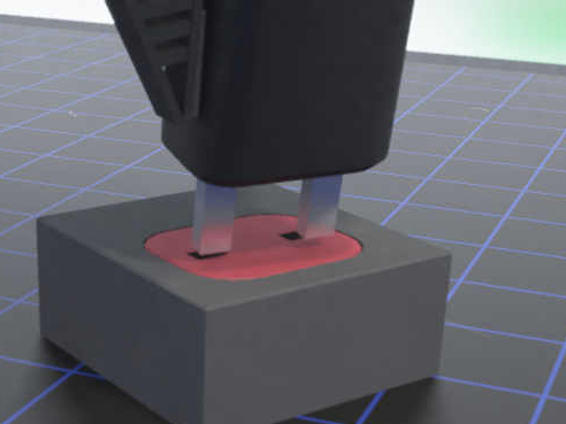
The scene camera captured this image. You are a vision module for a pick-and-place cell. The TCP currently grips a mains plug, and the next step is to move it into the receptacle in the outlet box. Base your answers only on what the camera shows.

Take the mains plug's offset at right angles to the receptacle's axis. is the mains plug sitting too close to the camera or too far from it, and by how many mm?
too close to the camera, 4.8 mm
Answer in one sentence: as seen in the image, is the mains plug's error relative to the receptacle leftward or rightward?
Its error is rightward.
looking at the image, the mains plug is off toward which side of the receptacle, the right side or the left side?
the right side
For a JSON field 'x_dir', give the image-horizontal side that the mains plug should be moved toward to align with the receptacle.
left
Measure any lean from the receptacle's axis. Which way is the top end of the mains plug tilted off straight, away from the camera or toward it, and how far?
Toward the camera, 10 degrees
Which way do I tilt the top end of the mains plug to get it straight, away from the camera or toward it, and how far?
Away from the camera, 10 degrees
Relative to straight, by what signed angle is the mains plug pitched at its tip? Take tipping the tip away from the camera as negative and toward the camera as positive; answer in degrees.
-10°
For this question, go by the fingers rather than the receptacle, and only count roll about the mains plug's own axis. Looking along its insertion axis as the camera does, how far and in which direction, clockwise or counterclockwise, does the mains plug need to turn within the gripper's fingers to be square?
It needs to turn 19° counterclockwise in the fingers.
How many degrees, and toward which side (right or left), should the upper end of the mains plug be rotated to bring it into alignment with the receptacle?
4° to the left
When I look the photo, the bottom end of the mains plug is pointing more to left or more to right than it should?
left
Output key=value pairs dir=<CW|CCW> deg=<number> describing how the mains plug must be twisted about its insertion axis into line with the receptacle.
dir=CCW deg=11
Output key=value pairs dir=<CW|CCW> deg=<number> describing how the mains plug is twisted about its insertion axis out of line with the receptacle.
dir=CW deg=11
